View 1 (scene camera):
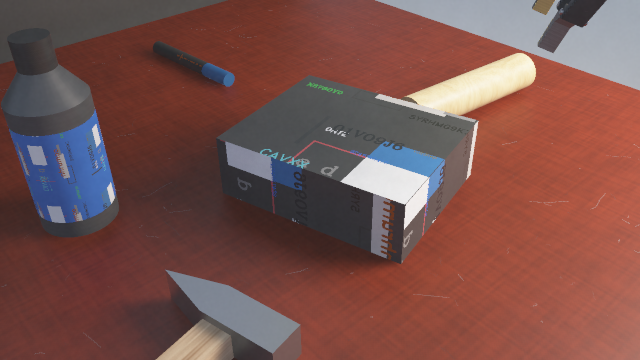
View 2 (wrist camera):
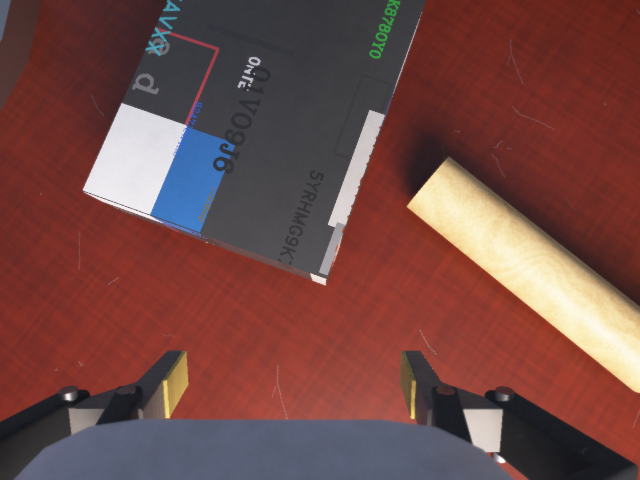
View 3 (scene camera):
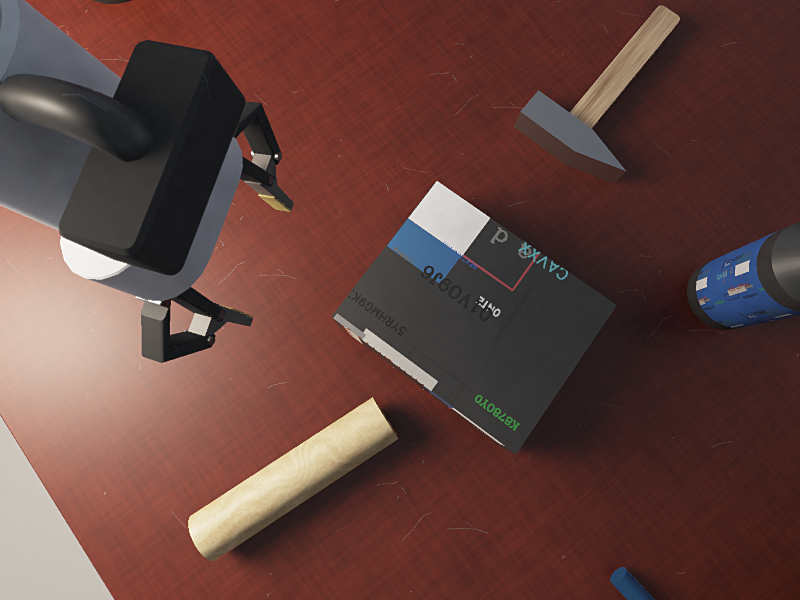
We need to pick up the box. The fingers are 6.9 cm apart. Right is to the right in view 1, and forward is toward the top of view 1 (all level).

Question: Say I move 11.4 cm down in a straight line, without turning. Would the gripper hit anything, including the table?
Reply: No
